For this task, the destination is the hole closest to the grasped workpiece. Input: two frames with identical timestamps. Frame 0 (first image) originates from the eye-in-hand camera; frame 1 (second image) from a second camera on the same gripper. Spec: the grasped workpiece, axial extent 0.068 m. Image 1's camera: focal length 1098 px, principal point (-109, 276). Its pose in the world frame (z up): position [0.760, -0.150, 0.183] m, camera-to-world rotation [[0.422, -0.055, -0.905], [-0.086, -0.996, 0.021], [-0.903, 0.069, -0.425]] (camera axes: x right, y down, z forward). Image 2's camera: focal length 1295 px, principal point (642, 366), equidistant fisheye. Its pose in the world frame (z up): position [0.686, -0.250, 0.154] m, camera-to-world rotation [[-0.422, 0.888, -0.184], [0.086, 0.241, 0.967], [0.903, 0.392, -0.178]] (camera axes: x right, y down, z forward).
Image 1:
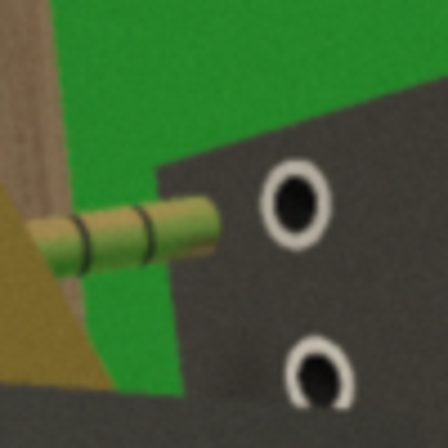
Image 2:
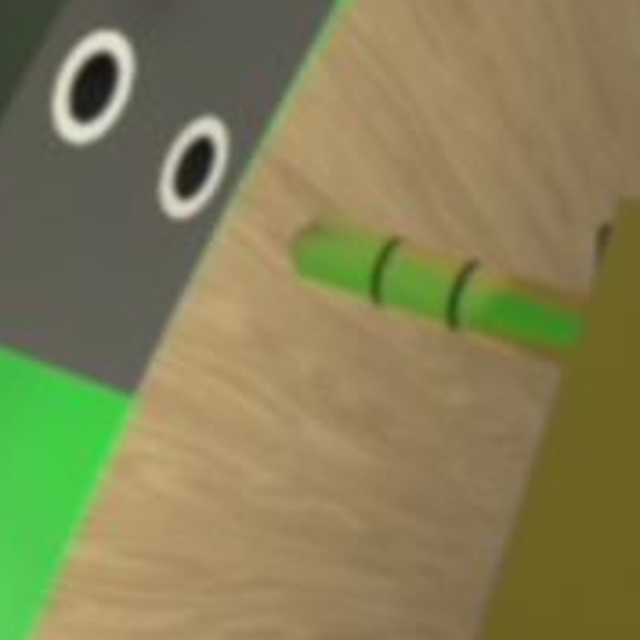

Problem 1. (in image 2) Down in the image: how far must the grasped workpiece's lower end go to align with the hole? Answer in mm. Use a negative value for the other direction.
-2.4
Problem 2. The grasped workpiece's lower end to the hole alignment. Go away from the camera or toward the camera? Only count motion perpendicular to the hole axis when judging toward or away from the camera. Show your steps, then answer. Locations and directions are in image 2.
Image 2: tip at (303, 244), hole at (194, 167)
Image 1: tip at (208, 224), hole at (295, 204)
Let g be the gap along the axis, d the offset away from image 2's camera, and s the offset downward in image 2
s ≈ 2.4 mm
In image 2 it looks 11.9 mm out along the axis: 0.85 g + 0.53 d - 0.01 s = 11.9
In image 1 it looks 1.7 mm across the axis (down is positive): -0.97 d - 0.25 s = 1.7
Solving: g = 15.5 mm, d = -2.4 mm
So: Away
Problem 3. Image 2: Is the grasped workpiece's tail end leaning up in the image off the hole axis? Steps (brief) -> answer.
Tip at (303, 244)
20 mm back along its center line: (500, 307)
If it were straight, that would be at (496, 329)
The difference has a component of 21.7 px up in the image
At about 11.76 px/mm, that's 21.7 / 11.76 = 1.8 mm
Its tail end leans asin(1.8 / 20) = 5° that way, so its tip points down in the image
So: Yes
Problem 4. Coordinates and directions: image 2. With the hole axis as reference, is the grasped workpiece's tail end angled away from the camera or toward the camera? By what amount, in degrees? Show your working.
If it were straight, the grasped workpiece would be seen about 64° from end-on
It's seen about 61° from end-on
Its tail end leans 64 - 61 = 3° toward the camera, so its tip points away from the camera
So: Toward, 3 degrees
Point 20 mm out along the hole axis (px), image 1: (156, 211)
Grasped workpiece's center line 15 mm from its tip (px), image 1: (88, 243)
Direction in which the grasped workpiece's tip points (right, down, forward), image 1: [0.92, -0.15, 0.35]
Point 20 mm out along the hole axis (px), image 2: (365, 241)
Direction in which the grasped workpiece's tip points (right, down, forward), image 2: [-0.92, -0.30, 0.23]
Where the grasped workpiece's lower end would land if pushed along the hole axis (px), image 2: (172, 186)
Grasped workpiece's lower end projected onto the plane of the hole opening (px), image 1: (315, 217)
